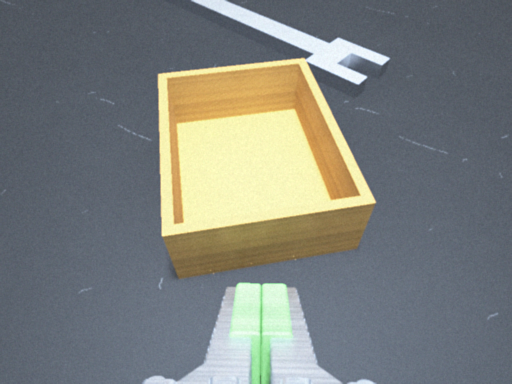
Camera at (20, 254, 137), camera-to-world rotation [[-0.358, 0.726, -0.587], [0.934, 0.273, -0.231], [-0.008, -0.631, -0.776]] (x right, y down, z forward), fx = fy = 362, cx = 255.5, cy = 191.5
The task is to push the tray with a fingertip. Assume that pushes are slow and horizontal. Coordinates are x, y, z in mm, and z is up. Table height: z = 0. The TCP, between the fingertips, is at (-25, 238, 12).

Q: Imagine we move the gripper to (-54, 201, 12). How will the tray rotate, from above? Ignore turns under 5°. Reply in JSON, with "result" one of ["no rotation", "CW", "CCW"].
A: {"result": "CW"}
